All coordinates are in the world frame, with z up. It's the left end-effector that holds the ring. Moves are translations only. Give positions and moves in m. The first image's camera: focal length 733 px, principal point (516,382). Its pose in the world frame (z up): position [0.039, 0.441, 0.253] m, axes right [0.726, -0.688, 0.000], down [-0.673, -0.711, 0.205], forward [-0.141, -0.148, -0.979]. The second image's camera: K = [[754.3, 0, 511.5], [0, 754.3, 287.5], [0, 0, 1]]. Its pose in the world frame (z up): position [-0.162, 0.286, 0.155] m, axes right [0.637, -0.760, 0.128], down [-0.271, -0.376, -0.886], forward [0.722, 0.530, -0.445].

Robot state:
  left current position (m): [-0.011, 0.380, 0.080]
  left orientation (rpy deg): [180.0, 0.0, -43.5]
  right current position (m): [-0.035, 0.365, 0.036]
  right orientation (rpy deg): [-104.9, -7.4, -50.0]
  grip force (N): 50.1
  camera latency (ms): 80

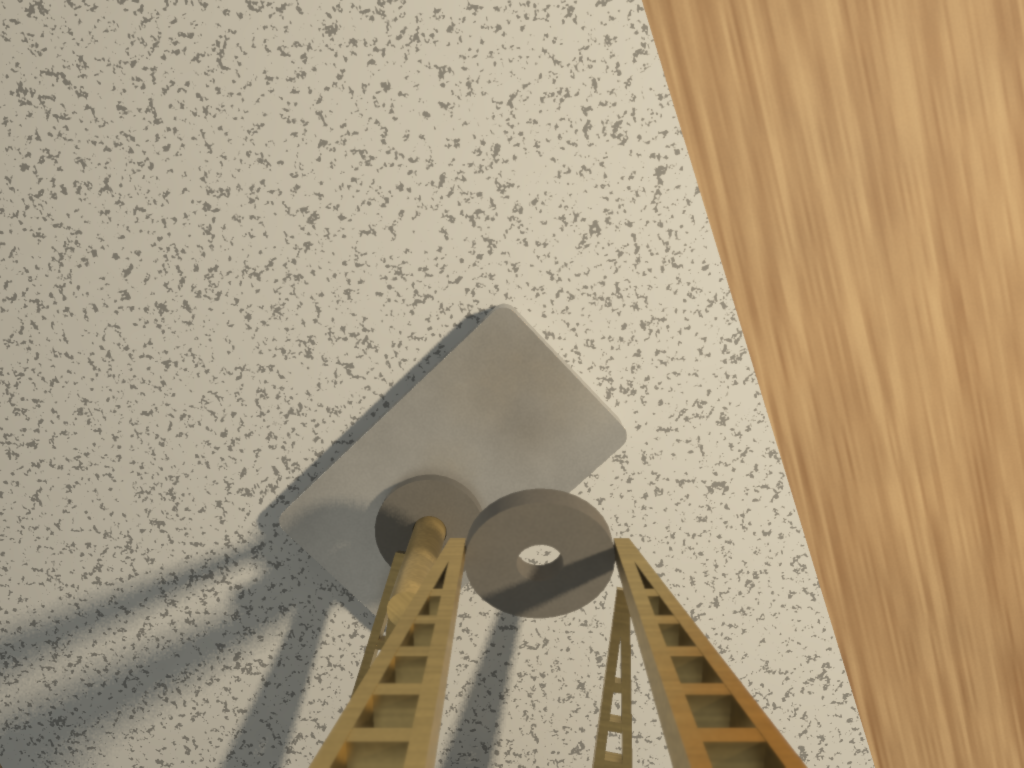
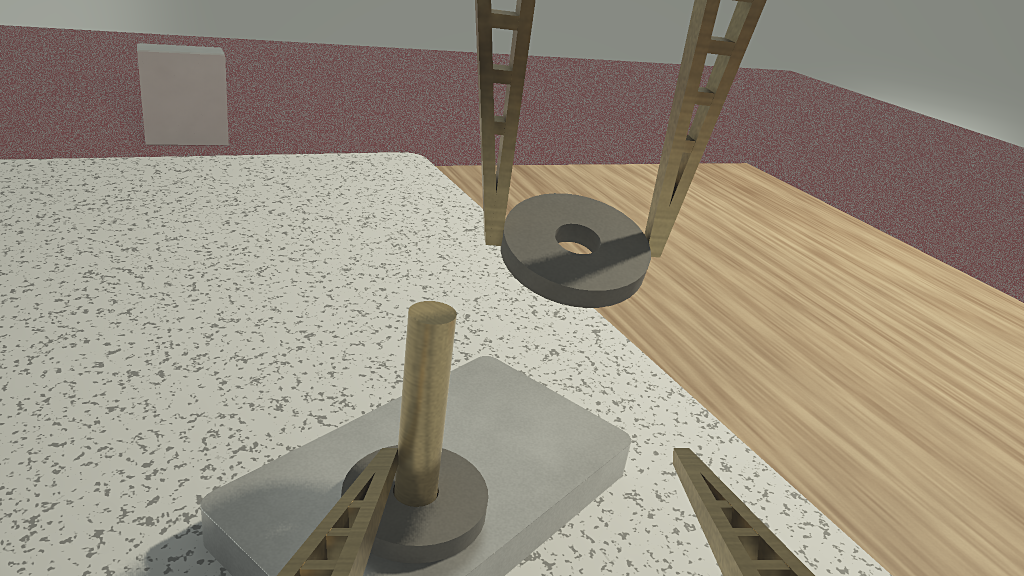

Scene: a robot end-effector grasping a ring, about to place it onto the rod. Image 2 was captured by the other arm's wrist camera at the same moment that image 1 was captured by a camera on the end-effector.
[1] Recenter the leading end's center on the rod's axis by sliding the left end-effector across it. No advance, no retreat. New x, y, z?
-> [-0.051, 0.389, 0.080]
